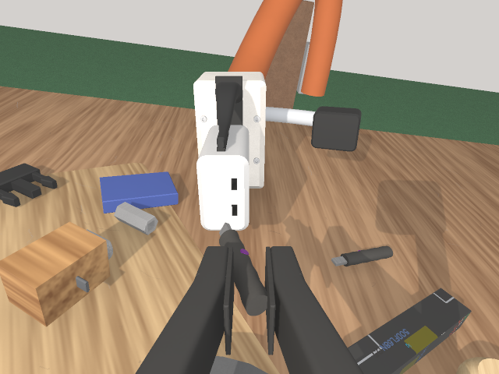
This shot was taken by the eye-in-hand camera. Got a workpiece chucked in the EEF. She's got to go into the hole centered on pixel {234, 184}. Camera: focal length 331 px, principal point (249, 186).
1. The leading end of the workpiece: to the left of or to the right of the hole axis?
left
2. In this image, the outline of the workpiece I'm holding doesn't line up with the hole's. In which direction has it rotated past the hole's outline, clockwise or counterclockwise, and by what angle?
Clockwise, 31°.
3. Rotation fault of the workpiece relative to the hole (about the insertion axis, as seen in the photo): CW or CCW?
CW
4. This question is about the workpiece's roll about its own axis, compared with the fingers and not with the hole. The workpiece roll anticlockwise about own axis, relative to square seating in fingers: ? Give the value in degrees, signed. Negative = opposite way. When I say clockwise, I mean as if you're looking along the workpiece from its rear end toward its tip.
-31
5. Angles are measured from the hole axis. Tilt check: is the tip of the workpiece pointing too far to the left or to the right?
left
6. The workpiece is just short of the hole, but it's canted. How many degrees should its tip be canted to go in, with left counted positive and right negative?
-17°
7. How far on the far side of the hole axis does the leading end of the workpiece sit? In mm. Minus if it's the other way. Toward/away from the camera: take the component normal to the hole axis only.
8.6
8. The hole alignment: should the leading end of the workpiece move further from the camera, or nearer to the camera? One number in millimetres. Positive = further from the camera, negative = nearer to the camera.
-8.6
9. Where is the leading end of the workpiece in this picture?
(224, 227)
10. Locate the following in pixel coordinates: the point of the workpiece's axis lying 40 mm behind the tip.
(250, 288)
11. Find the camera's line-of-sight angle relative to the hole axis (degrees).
26°
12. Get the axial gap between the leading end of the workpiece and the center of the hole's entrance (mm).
28.2 mm
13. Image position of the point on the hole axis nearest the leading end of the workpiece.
(231, 212)
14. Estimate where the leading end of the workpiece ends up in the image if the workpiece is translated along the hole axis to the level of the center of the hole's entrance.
(227, 198)
